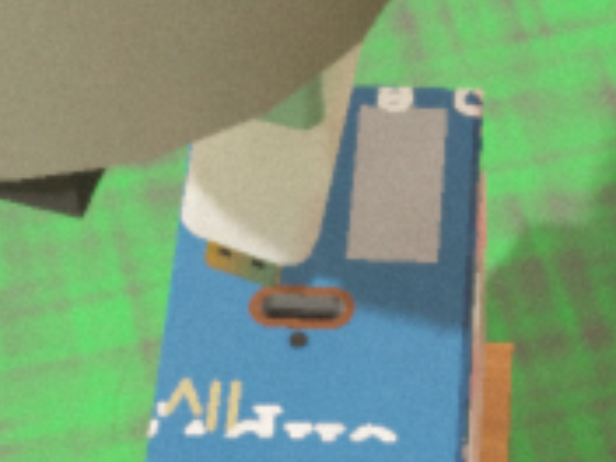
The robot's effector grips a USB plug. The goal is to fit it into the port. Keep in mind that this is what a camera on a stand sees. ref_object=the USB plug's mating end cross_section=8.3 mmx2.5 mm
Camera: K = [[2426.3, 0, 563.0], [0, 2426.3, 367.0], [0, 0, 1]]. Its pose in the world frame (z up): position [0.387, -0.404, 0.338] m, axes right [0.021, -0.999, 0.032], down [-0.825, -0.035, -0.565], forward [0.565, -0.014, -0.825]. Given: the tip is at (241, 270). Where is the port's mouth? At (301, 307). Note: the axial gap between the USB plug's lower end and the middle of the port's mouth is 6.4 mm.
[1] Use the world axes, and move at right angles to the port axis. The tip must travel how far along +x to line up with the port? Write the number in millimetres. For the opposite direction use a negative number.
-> 0.1
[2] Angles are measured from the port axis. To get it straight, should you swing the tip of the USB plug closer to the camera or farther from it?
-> farther
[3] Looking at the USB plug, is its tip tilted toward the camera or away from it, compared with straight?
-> toward
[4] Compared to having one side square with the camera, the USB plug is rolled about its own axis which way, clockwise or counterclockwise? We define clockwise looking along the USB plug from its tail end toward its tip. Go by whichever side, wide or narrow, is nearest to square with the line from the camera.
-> clockwise
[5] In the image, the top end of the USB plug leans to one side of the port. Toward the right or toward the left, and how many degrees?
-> Toward the right, 12°
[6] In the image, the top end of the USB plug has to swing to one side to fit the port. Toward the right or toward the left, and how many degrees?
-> Toward the left, 12°
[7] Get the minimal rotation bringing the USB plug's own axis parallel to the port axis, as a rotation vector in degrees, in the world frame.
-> [-11, -5, 0]
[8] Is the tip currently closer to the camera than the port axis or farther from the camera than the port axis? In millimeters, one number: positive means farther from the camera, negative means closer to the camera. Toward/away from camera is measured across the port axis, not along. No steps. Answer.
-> 0.9
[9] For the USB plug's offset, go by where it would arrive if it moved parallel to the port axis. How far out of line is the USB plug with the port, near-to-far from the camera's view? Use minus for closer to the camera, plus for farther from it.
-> +0.9 mm
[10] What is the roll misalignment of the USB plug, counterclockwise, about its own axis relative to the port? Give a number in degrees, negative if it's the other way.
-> -14
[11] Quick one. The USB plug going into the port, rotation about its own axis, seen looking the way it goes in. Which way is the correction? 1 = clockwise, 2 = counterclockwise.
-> 2
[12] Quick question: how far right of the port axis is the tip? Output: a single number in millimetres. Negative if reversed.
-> -5.9
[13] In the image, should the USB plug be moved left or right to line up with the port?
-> Right
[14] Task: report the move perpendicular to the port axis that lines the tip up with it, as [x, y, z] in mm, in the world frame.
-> [0.1, -5.9, 0.0]
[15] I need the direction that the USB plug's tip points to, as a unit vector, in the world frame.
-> [-0.09, 0.19, -0.98]
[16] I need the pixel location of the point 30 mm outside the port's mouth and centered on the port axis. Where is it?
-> (284, 127)
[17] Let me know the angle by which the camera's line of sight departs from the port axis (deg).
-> 36
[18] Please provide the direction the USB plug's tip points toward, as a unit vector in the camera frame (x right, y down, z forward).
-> [-0.22, 0.62, 0.75]
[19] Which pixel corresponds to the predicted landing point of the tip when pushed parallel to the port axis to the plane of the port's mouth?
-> (246, 306)
